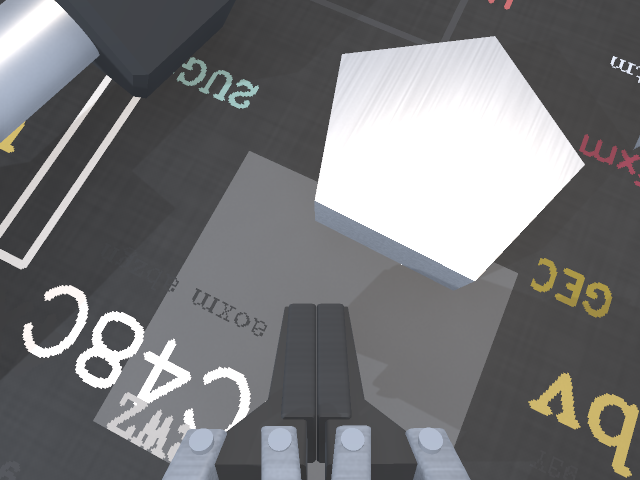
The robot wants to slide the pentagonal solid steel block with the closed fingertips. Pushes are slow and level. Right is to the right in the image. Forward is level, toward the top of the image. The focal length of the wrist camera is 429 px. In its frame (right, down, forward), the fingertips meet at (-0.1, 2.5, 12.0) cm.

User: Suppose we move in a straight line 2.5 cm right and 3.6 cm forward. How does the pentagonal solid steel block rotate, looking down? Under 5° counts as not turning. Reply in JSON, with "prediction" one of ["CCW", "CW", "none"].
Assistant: {"prediction": "none"}
